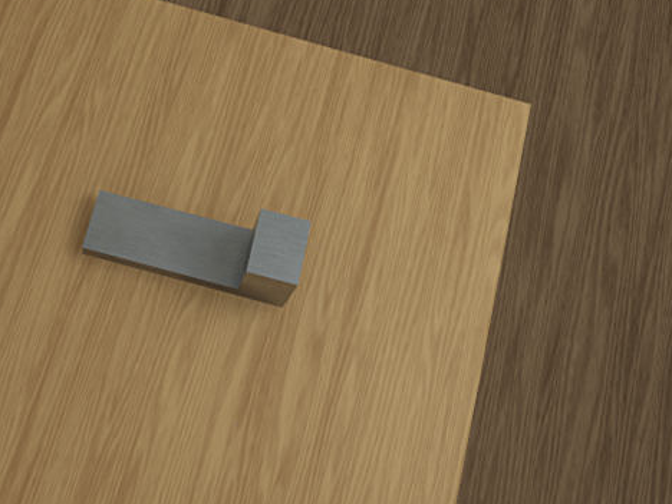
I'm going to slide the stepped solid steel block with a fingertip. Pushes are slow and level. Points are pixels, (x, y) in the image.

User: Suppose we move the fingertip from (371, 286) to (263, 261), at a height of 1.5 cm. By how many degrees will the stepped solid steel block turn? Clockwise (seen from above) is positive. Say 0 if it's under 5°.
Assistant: 0
